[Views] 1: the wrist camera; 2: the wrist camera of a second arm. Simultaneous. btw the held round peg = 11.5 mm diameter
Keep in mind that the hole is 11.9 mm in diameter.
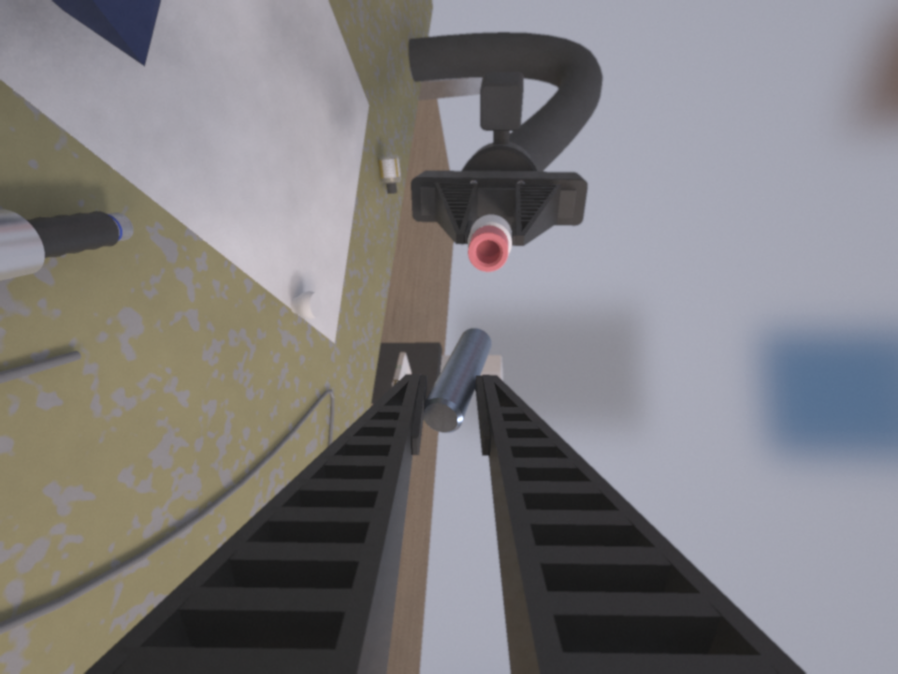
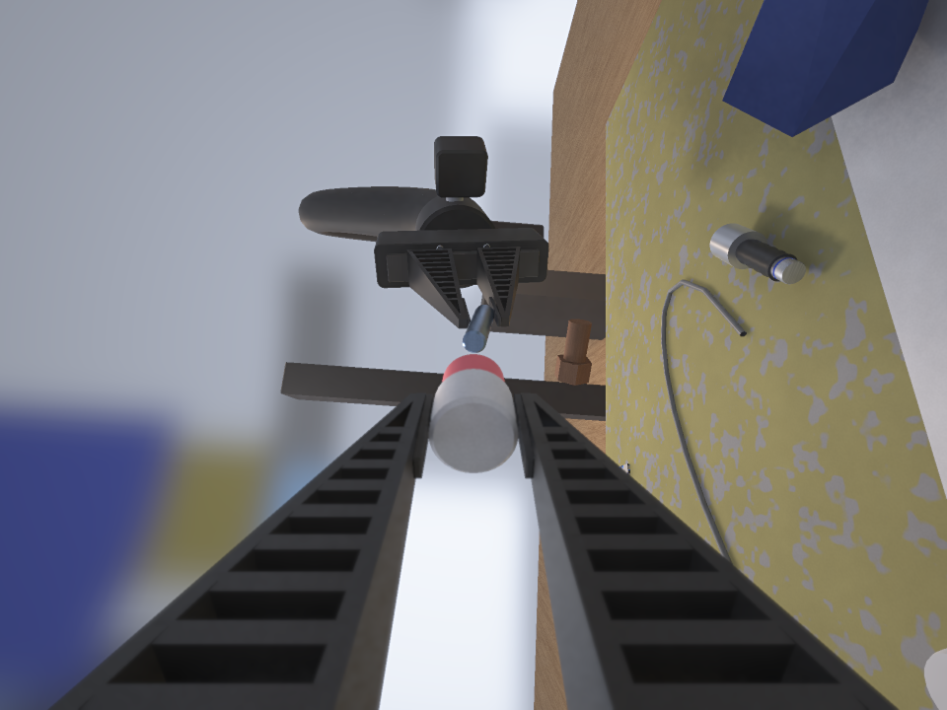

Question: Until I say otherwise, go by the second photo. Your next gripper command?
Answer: Tilt the held round peg's rear end 8 degrees to the left, pivoting on its tip. Shift the held round peg 12 mm toward the viewer. Then push it straight in.
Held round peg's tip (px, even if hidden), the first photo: [476, 341]
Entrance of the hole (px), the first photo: [487, 252]
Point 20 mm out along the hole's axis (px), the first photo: [485, 266]
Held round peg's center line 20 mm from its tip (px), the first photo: [463, 369]
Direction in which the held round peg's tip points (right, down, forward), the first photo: [0.26, -0.44, 0.86]
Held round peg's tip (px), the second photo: [474, 342]
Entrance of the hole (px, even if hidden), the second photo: [473, 382]
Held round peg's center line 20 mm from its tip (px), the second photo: [479, 328]
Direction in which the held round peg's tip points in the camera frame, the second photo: [-0.13, 0.39, -0.91]
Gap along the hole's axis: 68 mm
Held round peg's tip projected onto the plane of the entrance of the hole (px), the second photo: [474, 414]
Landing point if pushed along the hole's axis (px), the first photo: [486, 276]
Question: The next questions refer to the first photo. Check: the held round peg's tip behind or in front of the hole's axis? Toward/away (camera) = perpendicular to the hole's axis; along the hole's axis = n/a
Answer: Behind
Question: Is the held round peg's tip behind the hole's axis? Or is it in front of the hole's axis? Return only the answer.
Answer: Behind
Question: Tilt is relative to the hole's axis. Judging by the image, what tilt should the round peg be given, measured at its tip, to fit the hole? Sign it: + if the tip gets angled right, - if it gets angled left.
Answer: -8°
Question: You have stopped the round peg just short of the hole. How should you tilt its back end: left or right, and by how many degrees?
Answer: Right, 8°
